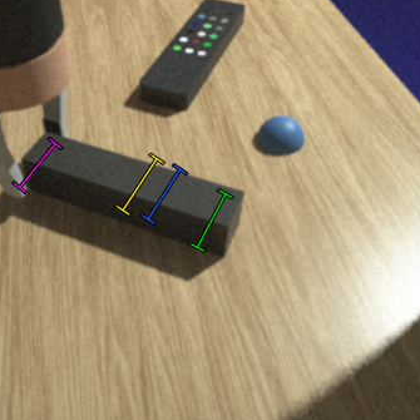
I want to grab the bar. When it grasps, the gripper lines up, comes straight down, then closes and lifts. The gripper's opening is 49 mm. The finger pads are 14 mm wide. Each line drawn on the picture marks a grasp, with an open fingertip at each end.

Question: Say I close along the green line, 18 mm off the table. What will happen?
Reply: It's held firmly, and lifts cleanly.
